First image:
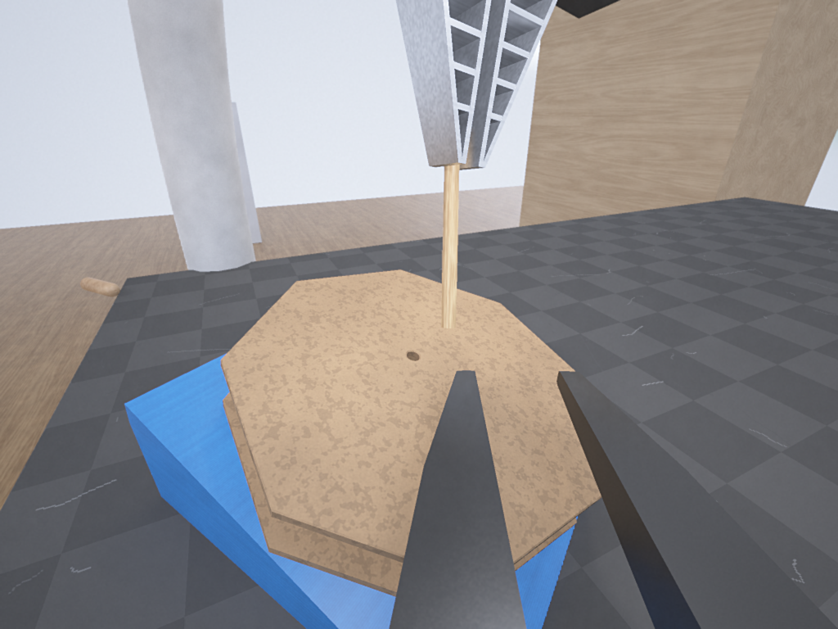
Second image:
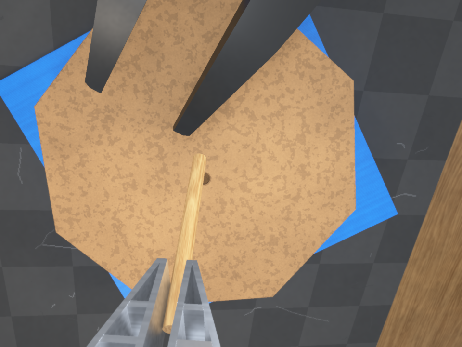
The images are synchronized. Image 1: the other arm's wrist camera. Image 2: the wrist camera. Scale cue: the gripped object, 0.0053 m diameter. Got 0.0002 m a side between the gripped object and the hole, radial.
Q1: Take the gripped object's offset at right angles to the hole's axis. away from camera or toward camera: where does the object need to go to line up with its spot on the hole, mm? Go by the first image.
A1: away from camera, 10 mm

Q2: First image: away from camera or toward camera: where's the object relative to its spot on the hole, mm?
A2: toward camera, 10 mm

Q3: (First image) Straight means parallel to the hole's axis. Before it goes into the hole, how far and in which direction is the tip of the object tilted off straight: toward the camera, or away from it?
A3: 27° toward the camera

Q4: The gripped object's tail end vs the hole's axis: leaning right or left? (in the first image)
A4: Left

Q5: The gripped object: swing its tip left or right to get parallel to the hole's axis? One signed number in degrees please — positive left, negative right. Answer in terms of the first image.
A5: 19

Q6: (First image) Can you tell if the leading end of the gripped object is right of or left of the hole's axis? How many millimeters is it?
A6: 9 mm right

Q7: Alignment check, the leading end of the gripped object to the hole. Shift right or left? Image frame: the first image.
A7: Left
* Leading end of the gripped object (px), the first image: (448, 327)
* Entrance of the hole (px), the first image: (413, 355)
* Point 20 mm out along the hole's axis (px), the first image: (425, 319)
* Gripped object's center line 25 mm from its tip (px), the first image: (449, 257)
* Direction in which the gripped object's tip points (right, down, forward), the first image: [-0.01, 0.99, 0.12]
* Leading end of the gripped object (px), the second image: (199, 158)
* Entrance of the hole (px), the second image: (203, 178)
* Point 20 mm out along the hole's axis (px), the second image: (200, 188)
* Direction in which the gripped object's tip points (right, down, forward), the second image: [0.05, -0.69, 0.72]
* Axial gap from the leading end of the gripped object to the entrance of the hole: 28 mm
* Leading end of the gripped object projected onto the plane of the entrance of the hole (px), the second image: (204, 149)
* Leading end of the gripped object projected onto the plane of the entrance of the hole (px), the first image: (428, 379)

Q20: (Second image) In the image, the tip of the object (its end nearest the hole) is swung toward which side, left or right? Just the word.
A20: right

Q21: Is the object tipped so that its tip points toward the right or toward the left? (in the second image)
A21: Its tip points toward the right.
